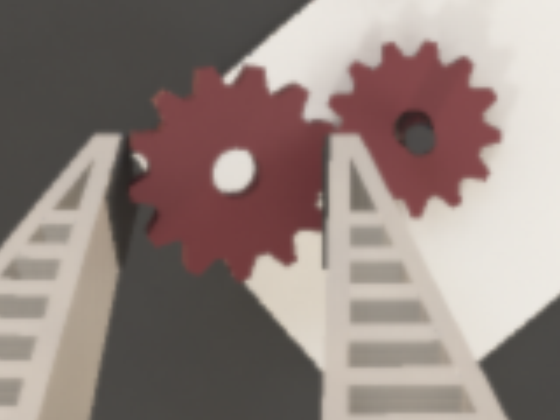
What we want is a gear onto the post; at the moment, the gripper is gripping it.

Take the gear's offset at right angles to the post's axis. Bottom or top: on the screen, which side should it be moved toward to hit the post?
top

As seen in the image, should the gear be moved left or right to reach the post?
Right

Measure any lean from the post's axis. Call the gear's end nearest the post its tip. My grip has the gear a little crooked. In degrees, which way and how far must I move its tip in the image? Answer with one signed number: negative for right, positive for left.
-14.8°
